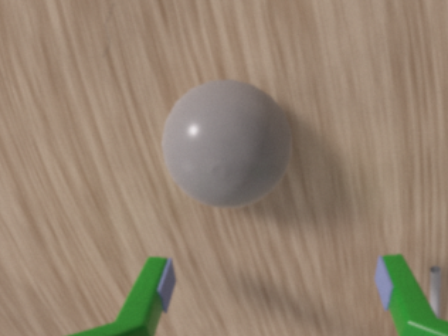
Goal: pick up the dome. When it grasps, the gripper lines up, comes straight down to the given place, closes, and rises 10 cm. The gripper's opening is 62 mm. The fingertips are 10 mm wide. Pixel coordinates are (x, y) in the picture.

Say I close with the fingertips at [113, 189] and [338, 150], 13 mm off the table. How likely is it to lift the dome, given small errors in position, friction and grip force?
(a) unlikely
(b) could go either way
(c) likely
a
